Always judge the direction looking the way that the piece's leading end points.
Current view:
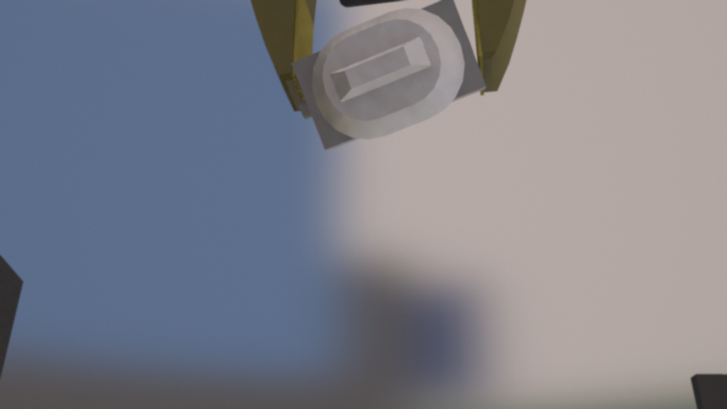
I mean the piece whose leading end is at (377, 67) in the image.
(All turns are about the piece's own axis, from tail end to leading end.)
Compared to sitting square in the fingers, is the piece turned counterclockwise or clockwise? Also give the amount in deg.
clockwise, 15.9°
